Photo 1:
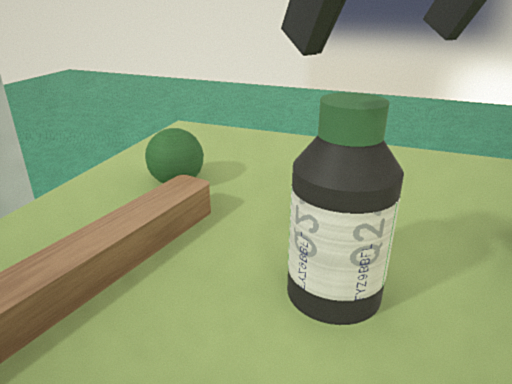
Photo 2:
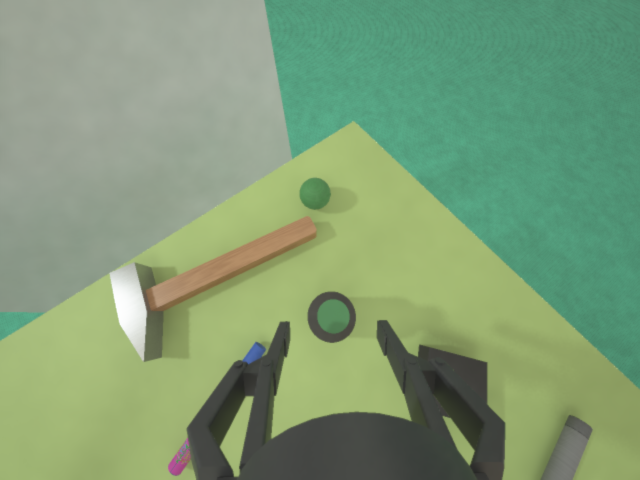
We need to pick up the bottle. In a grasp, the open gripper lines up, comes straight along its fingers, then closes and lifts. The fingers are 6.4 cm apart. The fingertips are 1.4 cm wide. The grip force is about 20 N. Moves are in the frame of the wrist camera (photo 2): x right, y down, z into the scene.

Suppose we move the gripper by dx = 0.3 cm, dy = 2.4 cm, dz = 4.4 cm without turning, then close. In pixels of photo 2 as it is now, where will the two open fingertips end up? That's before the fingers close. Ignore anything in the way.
[299, 336] and [367, 335]

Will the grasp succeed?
No.

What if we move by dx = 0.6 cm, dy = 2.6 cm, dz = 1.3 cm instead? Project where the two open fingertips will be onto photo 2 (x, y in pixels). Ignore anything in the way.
[300, 356] and [380, 355]

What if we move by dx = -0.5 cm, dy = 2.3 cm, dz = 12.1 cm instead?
[298, 309] and [348, 309]

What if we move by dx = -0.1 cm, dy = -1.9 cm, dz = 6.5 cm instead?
[297, 286] and [359, 286]

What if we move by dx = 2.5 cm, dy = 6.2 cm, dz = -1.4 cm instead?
[323, 430] and [418, 429]
